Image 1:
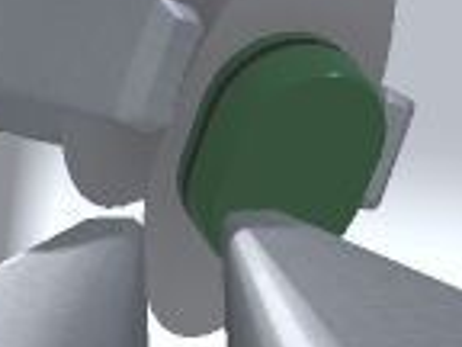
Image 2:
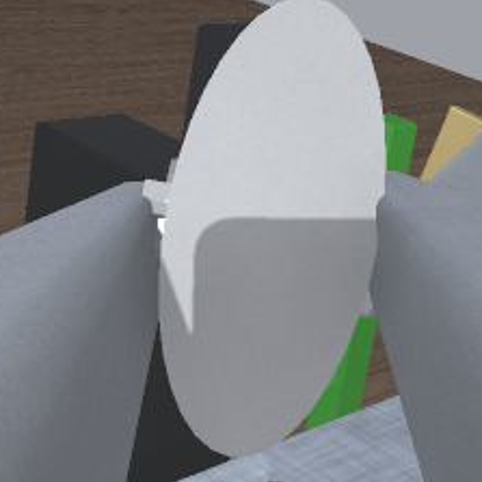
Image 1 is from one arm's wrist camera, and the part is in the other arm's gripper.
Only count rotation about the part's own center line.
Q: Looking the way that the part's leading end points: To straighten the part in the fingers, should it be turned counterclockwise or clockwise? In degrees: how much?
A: counterclockwise, 13°
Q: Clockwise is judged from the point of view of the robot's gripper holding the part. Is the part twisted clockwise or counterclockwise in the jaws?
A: clockwise
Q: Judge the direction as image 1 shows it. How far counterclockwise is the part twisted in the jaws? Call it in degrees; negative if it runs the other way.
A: 13
